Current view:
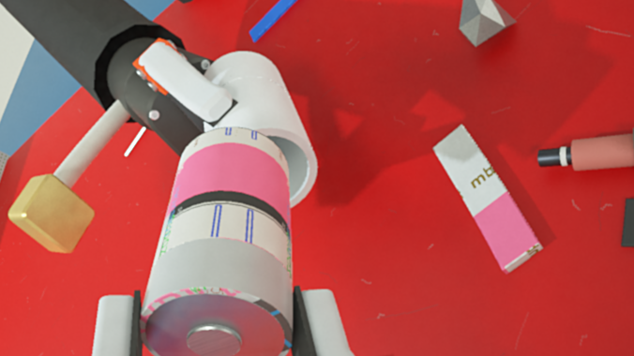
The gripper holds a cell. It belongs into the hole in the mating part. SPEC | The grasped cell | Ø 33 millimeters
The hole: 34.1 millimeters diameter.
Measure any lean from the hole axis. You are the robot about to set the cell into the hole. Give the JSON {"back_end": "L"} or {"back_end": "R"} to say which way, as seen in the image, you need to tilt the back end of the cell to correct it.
{"back_end": "R"}
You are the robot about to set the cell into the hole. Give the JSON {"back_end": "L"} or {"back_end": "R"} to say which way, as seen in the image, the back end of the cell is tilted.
{"back_end": "L"}
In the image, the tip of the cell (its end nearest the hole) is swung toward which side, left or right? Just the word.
right
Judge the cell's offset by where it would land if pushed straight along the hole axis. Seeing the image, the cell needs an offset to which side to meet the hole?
The right
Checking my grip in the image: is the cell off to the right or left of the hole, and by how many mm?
Left, 9.9 mm
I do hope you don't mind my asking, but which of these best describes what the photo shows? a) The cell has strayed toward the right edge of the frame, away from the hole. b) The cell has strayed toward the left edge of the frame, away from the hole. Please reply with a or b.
b
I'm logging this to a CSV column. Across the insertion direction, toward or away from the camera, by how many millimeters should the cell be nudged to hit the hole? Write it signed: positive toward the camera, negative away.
-24.0
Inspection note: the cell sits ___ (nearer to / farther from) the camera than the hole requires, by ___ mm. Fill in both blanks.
Nearer to, 24.0 mm
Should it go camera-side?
No.
